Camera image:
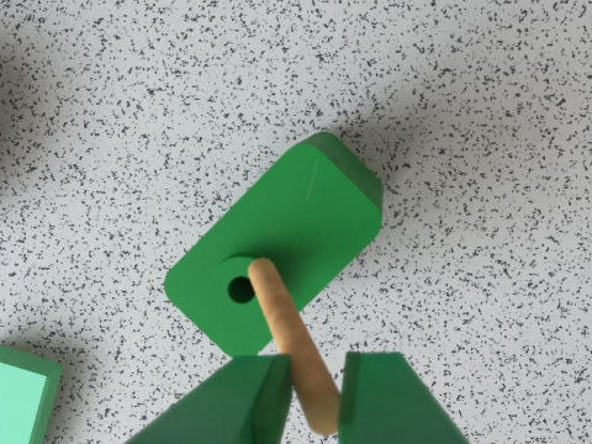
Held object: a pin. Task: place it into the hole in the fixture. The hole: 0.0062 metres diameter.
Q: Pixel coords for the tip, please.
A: (261, 271)

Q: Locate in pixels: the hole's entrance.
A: (242, 290)

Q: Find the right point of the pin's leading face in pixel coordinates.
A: (275, 270)

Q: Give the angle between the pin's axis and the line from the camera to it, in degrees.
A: 17°

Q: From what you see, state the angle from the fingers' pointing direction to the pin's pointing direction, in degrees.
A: 15°

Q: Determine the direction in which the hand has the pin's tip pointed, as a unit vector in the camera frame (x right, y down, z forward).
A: [-0.25, -0.21, 0.95]

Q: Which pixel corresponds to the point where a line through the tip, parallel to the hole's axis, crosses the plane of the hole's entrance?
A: (262, 270)

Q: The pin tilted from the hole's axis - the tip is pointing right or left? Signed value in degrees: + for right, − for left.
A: -15

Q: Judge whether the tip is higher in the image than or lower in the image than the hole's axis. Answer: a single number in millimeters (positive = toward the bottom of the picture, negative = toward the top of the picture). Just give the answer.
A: -5

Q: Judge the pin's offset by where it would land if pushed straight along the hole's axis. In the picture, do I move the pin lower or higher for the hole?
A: Move it lower in the picture.

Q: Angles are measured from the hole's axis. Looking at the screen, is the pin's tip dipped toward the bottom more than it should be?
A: No

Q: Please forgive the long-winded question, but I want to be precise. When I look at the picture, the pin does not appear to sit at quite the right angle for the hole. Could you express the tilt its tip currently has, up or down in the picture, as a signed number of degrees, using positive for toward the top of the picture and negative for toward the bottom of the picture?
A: +4°

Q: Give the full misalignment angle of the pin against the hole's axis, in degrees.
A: 16°
